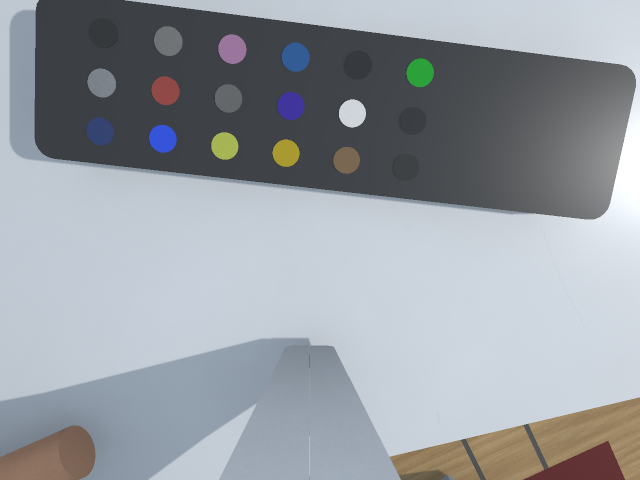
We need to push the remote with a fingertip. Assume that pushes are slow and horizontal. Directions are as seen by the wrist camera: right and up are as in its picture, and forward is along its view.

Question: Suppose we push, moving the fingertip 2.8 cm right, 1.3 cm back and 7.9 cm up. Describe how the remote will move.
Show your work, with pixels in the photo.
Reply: The push goes from (309, 354) to (409, 84).
In the photo, it goes mostly up.
The center of mass is at (335, 115).
The push's line passes right of the center of mass.
Pushing up, right of the center of mass, turns it counterclockwise.
Answer: It slides, and turns counterclockwise by about 25° (seen from above).

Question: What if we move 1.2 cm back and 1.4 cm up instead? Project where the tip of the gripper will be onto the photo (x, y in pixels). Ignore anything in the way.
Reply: (308, 315)

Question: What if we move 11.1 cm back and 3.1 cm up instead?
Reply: (268, 319)
